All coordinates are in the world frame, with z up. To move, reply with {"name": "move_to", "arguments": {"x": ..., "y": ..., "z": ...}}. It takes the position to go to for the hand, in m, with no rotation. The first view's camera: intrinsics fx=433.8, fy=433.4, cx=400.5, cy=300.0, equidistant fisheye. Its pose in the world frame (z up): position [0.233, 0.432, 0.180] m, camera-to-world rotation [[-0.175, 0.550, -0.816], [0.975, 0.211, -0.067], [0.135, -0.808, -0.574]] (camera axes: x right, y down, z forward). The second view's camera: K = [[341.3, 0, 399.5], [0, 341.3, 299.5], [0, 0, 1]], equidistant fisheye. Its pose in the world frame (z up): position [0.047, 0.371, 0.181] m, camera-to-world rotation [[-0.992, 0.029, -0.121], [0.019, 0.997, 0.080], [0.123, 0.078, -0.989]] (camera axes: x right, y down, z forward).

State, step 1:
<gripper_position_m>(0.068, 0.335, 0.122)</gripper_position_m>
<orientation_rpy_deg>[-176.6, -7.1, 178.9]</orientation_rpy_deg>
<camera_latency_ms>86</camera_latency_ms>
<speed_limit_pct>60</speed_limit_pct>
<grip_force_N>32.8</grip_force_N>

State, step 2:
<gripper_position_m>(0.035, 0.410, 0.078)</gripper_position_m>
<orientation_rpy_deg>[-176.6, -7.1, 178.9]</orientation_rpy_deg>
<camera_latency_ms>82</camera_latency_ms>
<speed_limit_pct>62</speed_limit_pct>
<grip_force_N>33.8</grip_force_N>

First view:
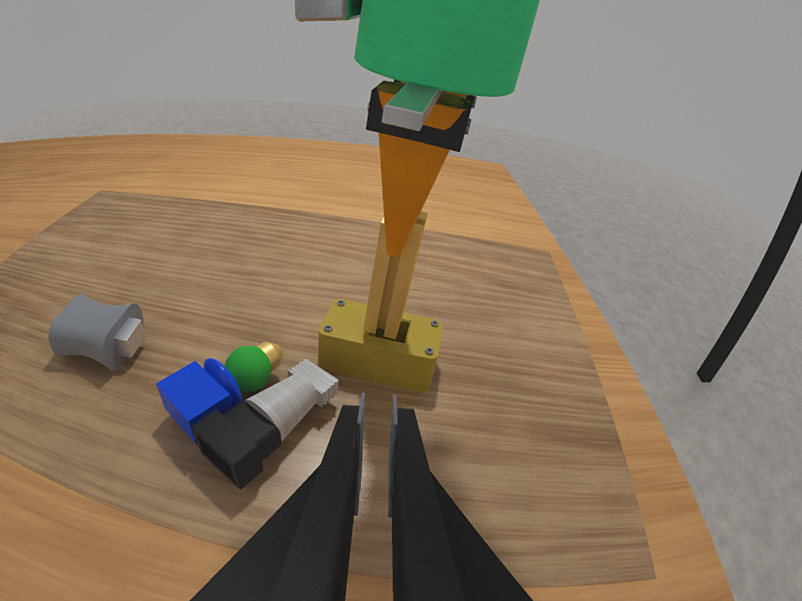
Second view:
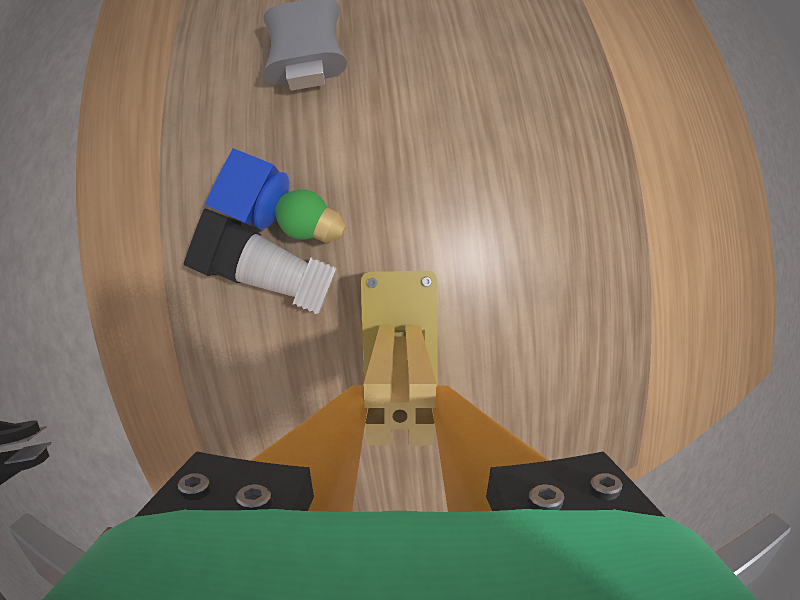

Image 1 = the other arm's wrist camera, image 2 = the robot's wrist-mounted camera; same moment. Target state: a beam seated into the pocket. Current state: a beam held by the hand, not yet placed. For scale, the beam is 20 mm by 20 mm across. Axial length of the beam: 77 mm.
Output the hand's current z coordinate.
0.078 m
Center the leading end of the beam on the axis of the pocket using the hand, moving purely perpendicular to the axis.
{"name": "move_to", "arguments": {"x": 0.033, "y": 0.415, "z": 0.078}}
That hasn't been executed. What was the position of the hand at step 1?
(0.068, 0.335, 0.122)
